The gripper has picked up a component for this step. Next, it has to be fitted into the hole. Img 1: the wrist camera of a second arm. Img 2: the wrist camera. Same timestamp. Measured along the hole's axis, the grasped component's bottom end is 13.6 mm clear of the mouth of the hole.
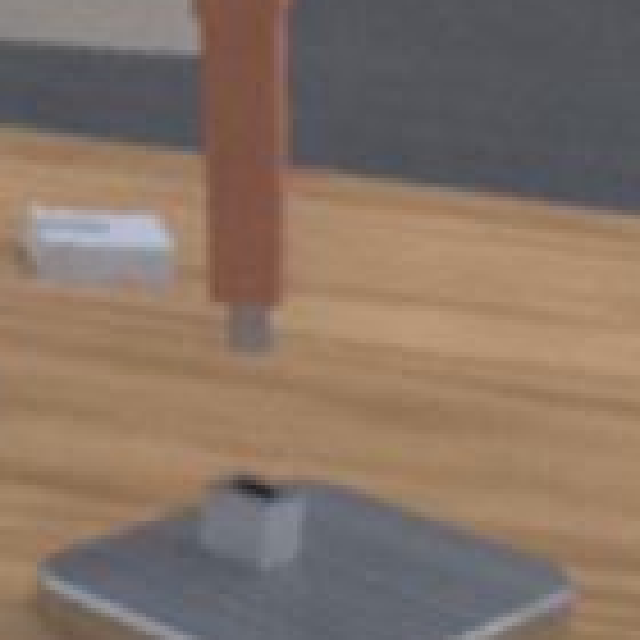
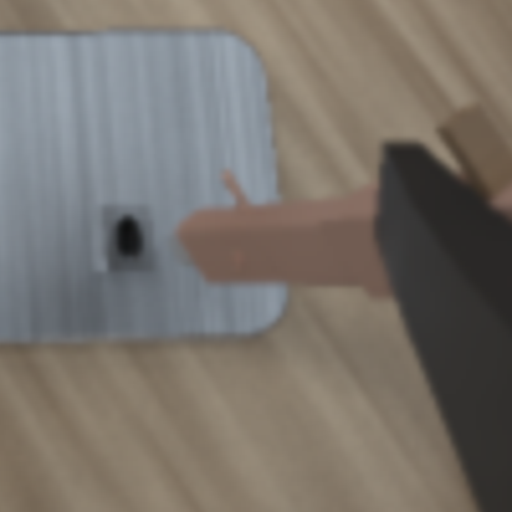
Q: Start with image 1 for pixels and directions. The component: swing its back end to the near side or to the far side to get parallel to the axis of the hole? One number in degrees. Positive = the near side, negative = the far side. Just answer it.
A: -10.2
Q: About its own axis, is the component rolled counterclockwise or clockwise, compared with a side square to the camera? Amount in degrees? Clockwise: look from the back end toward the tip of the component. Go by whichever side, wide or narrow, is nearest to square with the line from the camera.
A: Hard to tell from this view: somewhere between 44.0° clockwise and 6.0° counterclockwise. A closer look or another angle would help.
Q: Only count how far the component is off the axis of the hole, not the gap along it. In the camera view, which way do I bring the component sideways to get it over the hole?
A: To the right
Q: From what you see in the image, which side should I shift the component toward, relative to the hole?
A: The right
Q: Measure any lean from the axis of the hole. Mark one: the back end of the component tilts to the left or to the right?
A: left
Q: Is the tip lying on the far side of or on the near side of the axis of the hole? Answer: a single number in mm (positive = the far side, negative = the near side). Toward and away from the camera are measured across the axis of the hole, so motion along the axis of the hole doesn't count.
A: -0.7
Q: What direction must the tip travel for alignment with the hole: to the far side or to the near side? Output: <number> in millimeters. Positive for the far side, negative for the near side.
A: 0.7
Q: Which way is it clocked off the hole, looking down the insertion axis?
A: Counterclockwise
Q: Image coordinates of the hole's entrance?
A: (256,488)
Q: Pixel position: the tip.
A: (249,348)
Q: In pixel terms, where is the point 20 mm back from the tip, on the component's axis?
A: (244,141)
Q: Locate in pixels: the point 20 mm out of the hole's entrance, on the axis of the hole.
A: (281,281)
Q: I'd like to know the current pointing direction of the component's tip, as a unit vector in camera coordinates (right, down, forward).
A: [0.03, 0.86, 0.50]
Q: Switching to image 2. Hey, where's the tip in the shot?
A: (180,247)
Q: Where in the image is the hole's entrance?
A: (129,237)
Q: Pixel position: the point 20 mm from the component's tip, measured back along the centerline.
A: (288,243)
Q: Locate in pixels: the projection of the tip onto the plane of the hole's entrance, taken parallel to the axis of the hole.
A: (145,248)
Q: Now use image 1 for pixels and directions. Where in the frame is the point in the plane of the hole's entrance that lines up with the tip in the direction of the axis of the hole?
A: (233,488)
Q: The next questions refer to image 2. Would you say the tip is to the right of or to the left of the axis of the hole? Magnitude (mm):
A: 1.8 mm right
